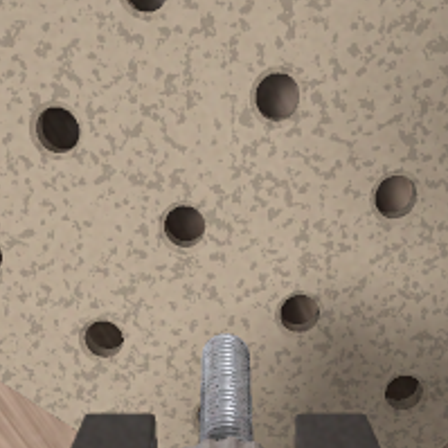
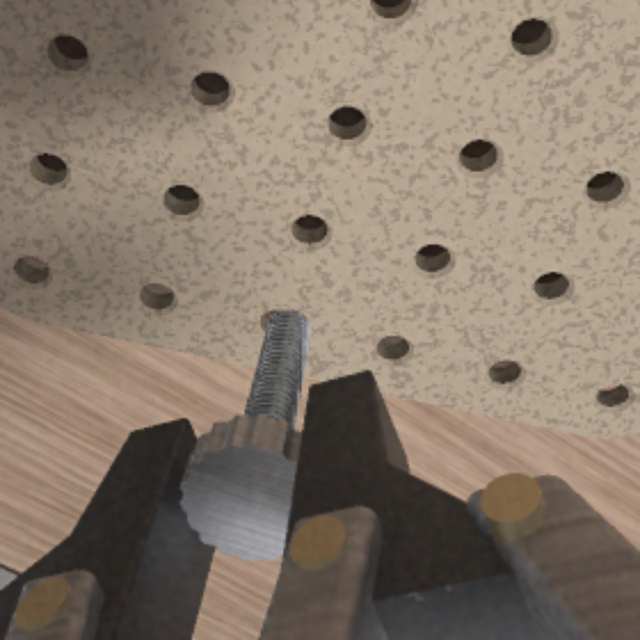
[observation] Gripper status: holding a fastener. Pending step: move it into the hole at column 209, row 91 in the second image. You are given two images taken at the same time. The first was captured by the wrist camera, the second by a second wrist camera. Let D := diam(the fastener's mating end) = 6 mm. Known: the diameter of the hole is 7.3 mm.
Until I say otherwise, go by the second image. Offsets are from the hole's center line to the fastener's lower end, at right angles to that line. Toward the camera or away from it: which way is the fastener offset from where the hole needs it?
Away

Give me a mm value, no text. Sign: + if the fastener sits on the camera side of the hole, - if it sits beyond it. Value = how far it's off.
-3.8

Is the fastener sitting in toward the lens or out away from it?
out

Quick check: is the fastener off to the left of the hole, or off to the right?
It's off to the right.

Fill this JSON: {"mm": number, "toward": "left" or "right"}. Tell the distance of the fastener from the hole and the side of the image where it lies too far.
{"mm": 17.3, "toward": "right"}

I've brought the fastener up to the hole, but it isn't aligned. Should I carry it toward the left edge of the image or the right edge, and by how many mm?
The left edge, 17.3 mm

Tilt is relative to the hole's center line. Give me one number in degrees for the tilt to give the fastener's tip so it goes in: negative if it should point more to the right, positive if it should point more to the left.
+7°

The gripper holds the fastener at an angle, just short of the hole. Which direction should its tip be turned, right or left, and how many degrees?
Left, 7 degrees

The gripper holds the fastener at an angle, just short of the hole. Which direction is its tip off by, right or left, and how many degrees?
Right, 7 degrees

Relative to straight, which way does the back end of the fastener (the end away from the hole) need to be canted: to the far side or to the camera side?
Far side

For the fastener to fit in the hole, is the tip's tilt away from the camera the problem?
Yes
